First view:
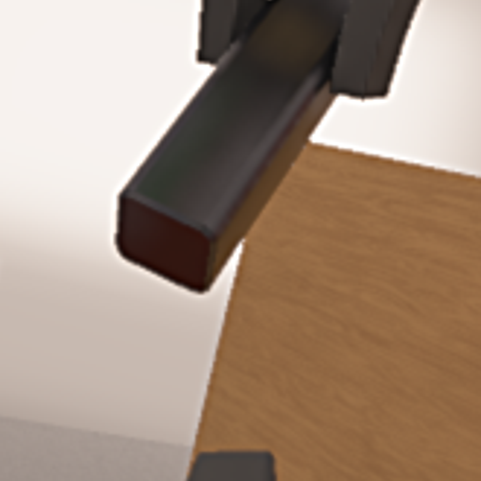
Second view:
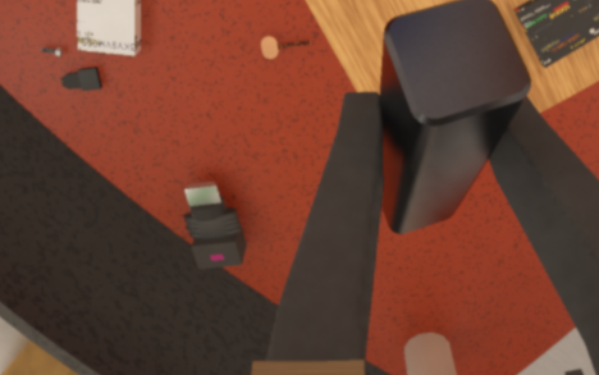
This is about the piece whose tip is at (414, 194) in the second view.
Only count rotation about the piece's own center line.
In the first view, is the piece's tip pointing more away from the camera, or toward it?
Toward

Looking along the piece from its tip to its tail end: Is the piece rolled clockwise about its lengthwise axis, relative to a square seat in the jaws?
Yes
